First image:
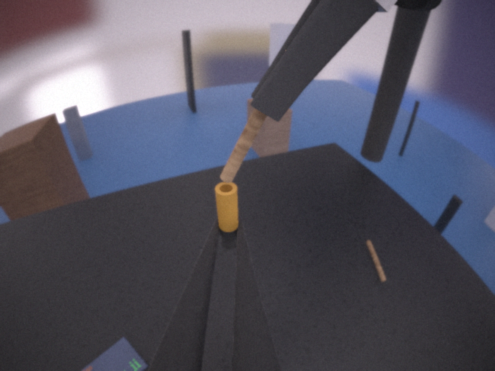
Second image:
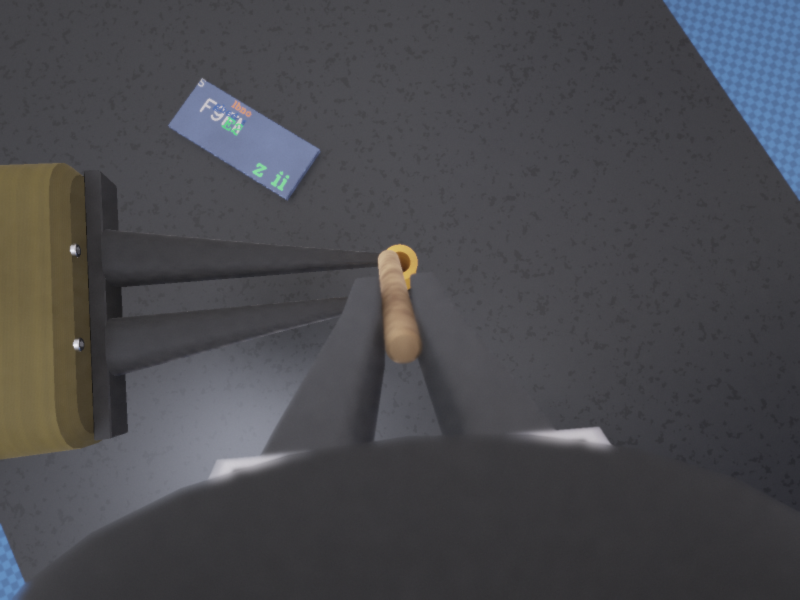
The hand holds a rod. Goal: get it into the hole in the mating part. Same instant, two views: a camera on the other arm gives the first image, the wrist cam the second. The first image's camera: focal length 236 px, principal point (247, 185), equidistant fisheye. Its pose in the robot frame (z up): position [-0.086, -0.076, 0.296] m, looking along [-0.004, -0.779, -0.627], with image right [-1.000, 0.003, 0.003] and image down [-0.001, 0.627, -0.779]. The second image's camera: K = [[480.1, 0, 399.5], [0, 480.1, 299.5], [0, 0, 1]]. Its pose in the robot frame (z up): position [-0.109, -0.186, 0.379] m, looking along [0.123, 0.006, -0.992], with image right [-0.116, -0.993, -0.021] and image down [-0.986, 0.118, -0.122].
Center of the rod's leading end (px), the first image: (225, 179)
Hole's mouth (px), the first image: (226, 188)
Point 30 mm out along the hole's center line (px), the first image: (223, 144)
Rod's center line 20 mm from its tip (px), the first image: (240, 151)
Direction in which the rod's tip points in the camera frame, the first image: [-0.43, 0.72, 0.54]
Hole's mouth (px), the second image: (399, 262)
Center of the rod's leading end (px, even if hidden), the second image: (388, 259)
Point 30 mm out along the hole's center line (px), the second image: (399, 242)
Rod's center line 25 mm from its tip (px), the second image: (391, 278)
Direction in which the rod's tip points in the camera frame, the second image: [-0.06, -0.31, 0.95]
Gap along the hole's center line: 9.6 mm
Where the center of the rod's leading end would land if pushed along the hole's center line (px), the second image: (388, 265)
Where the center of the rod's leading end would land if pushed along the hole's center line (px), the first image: (226, 192)

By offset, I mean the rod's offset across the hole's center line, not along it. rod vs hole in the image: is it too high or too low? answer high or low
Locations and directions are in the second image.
low

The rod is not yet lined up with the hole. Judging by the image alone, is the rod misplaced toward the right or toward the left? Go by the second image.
Toward the left

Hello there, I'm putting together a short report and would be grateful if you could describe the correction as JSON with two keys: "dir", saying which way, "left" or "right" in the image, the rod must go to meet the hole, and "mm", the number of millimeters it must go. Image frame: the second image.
{"dir": "right", "mm": 3.9}

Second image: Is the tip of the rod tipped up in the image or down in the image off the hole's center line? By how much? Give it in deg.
25° up

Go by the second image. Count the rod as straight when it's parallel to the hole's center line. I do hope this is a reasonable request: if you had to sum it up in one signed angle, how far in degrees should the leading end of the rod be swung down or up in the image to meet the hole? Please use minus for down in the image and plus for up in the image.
-25°

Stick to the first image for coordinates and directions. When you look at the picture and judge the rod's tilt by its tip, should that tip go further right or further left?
The tip should go further right.

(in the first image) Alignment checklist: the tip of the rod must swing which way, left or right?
right
